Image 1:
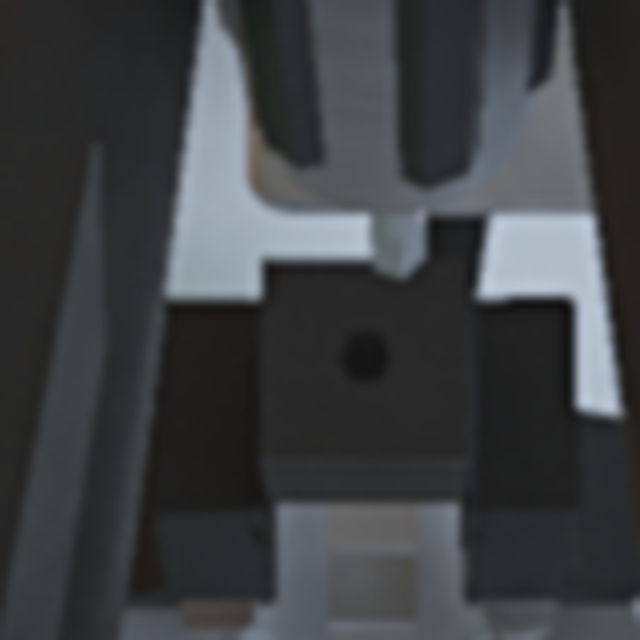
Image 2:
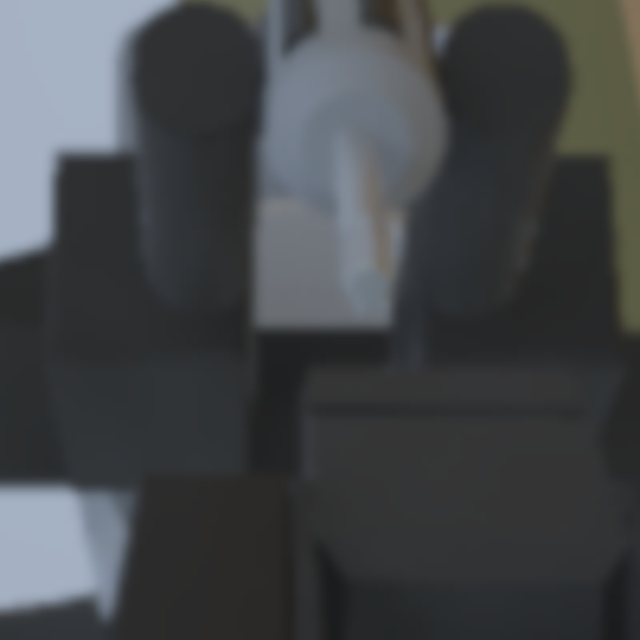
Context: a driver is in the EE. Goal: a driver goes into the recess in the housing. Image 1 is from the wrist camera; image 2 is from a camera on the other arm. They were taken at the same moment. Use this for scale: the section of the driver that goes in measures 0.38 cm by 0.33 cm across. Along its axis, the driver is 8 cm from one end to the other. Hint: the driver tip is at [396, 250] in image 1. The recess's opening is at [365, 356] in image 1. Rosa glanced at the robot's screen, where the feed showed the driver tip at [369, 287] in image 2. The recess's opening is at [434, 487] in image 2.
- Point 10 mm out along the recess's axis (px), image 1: [364, 329]
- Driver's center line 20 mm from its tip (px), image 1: [393, 159]
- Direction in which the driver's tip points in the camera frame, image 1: [0.01, 0.39, 0.92]
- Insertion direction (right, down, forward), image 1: [0.00, 0.36, 0.93]
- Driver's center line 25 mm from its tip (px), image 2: [359, 174]
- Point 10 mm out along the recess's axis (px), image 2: [423, 420]
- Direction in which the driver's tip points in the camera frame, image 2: [-0.03, 0.26, -0.97]
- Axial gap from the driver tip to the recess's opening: 3.4 cm
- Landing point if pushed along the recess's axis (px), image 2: [397, 484]
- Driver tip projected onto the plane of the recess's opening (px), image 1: [394, 355]
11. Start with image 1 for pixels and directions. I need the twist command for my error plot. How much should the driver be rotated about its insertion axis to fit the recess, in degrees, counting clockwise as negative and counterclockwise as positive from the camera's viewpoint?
17.7°
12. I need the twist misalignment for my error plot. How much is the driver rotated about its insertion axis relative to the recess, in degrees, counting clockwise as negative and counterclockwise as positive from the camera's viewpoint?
-17.7°
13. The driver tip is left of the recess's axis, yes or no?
No
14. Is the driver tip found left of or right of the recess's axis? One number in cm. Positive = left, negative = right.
-0.2
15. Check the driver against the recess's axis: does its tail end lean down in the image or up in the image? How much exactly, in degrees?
2.2° up
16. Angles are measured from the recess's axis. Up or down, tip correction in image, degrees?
Up 2.2°
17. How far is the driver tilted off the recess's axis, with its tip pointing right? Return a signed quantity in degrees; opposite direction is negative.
0.7
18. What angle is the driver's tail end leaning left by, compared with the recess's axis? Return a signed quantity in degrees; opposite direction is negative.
0.7
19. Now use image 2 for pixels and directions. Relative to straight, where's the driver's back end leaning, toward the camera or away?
It's leaning toward the camera.
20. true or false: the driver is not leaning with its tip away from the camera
false
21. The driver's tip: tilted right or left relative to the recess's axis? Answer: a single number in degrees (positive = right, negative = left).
-1.1
